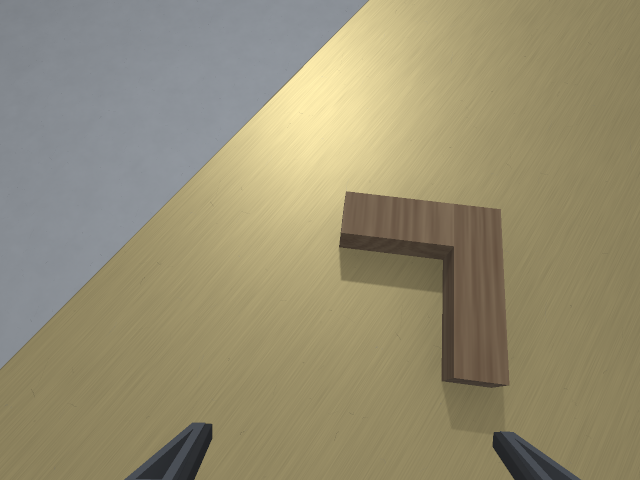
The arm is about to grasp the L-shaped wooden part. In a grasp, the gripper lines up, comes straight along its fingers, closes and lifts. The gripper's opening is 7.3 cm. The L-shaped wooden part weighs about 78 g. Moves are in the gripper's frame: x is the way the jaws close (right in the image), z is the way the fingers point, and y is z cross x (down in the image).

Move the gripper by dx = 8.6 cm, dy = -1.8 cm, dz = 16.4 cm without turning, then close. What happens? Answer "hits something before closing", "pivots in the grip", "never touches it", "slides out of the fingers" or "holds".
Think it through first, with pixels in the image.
Open fingertips: [410, 261] and [522, 264]
Their height above the table: 0.8 cm
Way in: clear.
The fingers overlap it by 2.0 cm from their tips.
Width at the pads: 3.0 cm
Once gripped, the pads press on it about 5° from head-on.
Weight: about 78 g
Center of mass: [440, 265]
The pads can hold that.
Answer: holds

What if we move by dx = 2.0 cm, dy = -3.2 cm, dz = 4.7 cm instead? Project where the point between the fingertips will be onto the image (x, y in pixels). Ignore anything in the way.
[402, 278]

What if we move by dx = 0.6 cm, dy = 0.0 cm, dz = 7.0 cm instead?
[354, 338]

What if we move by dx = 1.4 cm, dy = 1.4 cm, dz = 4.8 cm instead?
[379, 394]
